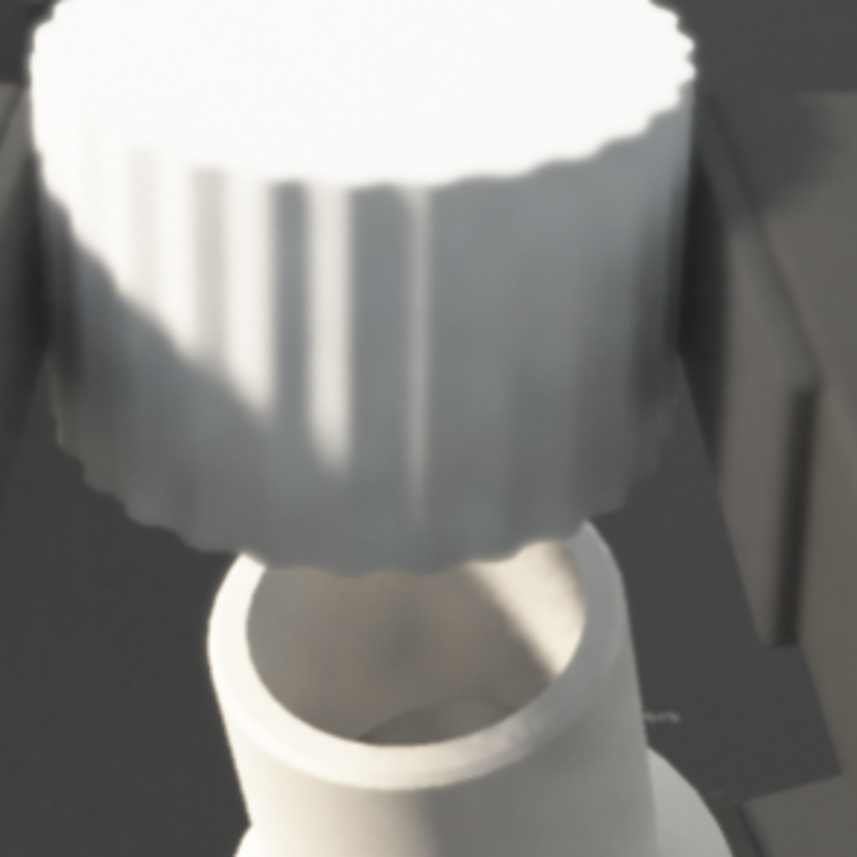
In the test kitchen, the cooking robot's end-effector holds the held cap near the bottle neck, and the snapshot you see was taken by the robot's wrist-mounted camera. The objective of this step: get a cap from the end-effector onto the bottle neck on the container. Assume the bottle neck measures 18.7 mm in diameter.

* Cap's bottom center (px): (358, 380)
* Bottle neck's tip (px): (412, 606)
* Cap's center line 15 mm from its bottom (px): (359, 49)
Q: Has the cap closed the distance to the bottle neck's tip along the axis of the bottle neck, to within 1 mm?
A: No
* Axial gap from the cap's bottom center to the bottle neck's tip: 12.8 mm
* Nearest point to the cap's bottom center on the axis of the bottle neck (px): (366, 379)
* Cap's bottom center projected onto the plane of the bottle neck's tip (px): (405, 607)
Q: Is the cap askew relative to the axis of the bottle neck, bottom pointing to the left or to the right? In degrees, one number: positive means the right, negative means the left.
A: -10
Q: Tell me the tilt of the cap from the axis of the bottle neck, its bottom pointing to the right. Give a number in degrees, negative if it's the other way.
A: -10
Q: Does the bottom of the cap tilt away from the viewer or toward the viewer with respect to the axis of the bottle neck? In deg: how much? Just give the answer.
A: Toward, 6°
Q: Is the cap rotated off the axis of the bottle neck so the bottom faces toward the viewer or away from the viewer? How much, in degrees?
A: Toward, 6°
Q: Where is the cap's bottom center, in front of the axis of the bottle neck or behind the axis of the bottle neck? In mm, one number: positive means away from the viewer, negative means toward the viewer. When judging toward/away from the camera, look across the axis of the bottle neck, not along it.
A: 0.0
